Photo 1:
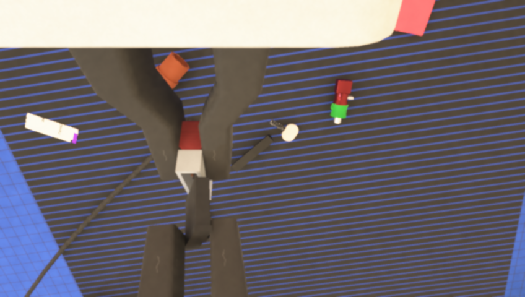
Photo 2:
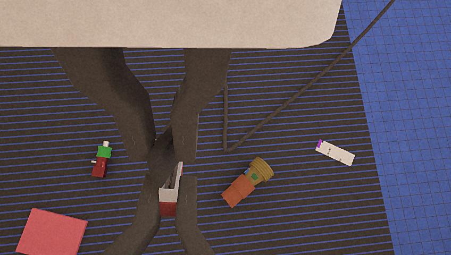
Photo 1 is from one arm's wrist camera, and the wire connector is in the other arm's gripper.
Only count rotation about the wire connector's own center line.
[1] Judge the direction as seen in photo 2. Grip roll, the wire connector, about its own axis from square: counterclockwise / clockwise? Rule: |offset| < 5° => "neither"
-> clockwise
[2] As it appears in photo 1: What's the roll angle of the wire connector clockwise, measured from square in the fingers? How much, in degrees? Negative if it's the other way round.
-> 19
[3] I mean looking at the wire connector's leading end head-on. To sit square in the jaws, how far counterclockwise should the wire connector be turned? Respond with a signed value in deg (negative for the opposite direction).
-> -19
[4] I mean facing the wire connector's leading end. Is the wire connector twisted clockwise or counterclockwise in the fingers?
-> counterclockwise
